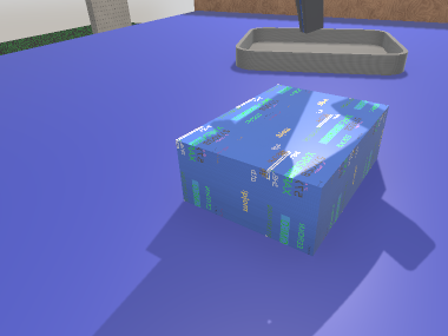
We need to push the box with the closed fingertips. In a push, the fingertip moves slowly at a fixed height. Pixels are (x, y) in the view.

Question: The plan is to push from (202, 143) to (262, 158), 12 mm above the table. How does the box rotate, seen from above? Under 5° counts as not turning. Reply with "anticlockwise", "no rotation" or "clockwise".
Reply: no rotation
